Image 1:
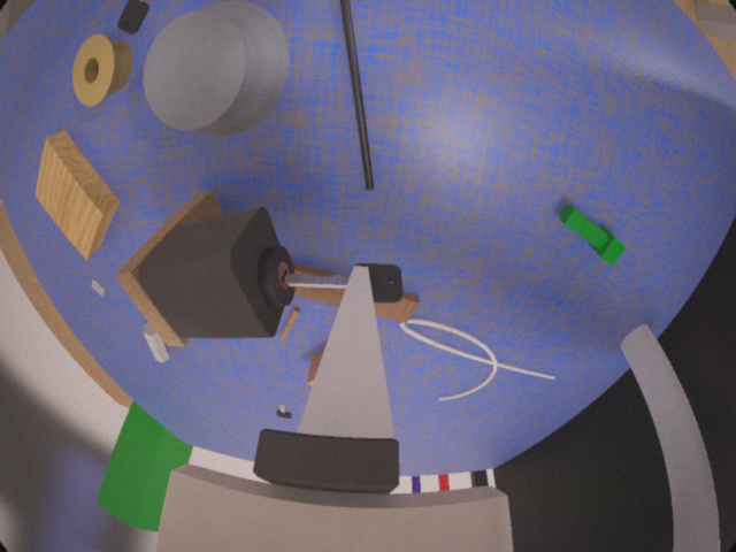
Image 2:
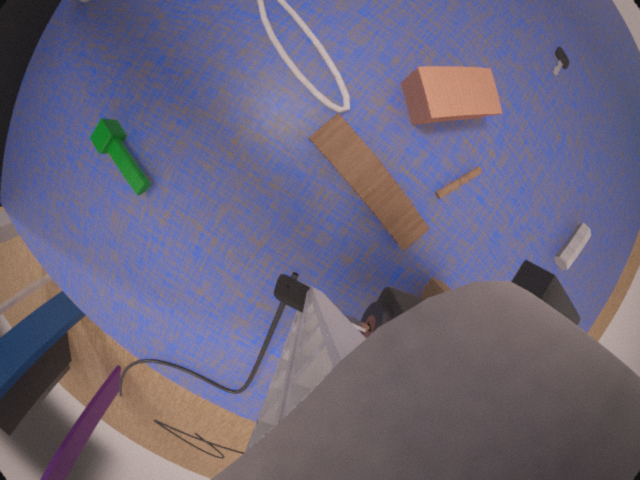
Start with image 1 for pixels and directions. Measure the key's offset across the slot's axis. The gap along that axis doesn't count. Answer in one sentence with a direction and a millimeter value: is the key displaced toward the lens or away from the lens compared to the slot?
It is displaced 2 mm toward the lens.

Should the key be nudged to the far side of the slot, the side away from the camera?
Yes

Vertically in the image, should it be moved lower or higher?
Higher

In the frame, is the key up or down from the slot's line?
It's down from the line in the frame.

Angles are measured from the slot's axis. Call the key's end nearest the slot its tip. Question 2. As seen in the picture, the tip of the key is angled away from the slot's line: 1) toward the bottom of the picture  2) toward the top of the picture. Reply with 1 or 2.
2

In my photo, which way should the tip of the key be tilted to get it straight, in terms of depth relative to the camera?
Away from the camera

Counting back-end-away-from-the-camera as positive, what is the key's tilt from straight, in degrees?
6 degrees
